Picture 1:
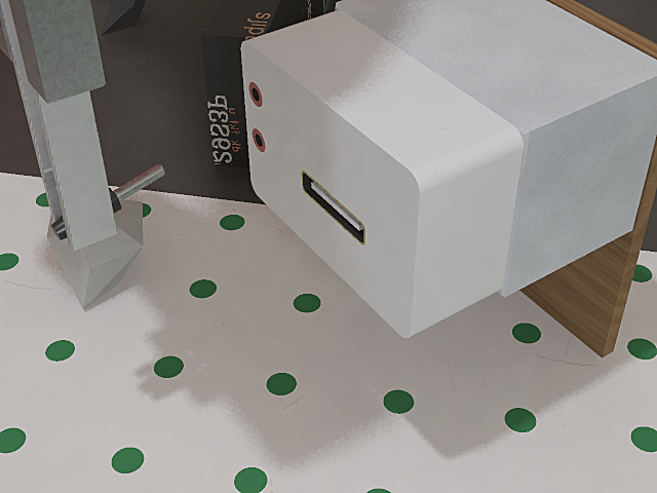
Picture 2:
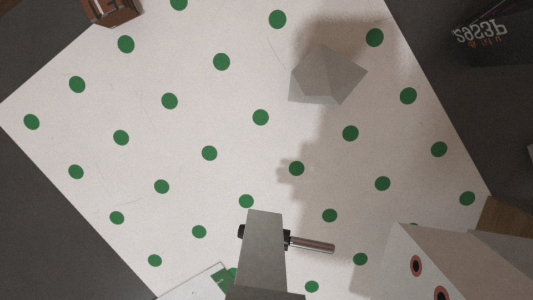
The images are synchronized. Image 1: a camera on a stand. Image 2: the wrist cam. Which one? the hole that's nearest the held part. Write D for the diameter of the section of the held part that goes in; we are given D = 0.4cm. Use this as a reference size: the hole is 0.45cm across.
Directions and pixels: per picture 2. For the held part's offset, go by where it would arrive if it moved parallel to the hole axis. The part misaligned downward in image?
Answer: No
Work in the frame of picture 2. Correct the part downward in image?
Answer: Yes
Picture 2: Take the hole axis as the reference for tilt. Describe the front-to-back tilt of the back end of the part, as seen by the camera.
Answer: Leaning away from the camera
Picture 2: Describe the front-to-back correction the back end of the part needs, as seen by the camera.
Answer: Leaning toward the camera
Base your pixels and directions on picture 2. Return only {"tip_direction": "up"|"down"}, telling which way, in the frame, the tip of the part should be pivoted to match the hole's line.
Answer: {"tip_direction": "up"}
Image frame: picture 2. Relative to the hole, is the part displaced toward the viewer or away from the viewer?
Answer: Toward the viewer
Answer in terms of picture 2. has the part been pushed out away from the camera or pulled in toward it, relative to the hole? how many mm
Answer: pulled in toward the camera, 2 mm
